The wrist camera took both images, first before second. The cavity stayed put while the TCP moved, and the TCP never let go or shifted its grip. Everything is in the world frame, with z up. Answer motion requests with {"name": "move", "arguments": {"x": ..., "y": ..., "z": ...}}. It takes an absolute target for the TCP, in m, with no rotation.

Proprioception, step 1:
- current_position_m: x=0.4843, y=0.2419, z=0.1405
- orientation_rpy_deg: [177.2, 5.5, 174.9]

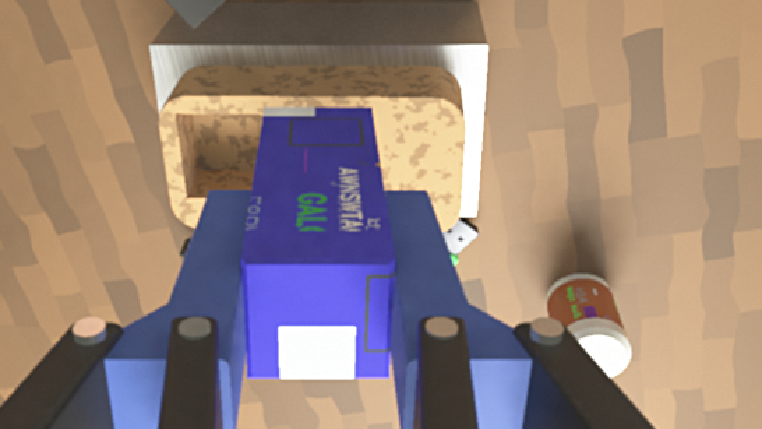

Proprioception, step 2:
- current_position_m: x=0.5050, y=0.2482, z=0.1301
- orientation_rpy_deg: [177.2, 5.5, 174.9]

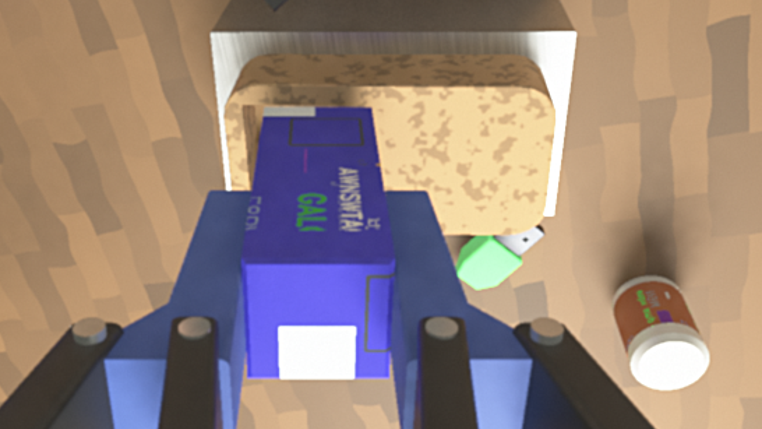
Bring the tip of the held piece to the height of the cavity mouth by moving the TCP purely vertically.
{"name": "move", "arguments": {"x": 0.5050, "y": 0.2482, "z": 0.1236}}
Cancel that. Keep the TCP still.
{"name": "move", "arguments": {"x": 0.5050, "y": 0.2482, "z": 0.1301}}
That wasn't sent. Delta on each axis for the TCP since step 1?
x=0.0207, y=0.0063, z=-0.0104
